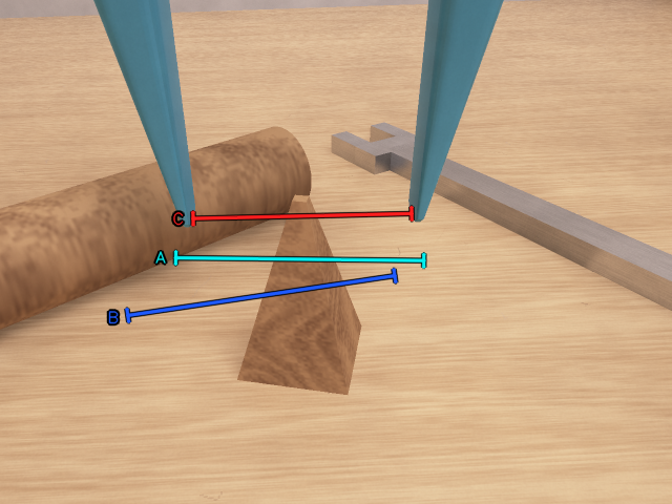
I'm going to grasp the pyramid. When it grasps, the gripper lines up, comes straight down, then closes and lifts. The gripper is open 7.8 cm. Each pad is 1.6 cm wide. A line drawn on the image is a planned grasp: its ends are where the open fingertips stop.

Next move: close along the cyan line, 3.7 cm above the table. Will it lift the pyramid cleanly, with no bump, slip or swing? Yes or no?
Yes
